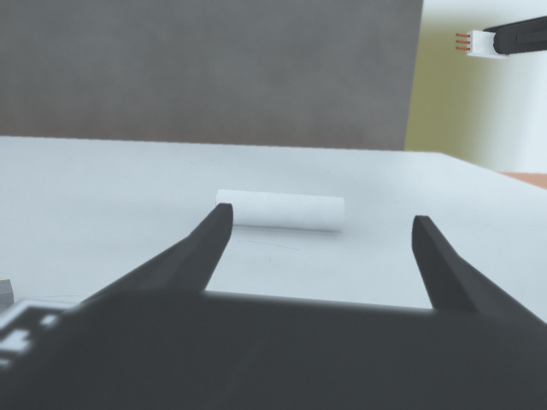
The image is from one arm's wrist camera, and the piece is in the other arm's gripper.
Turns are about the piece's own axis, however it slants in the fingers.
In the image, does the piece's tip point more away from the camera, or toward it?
Toward
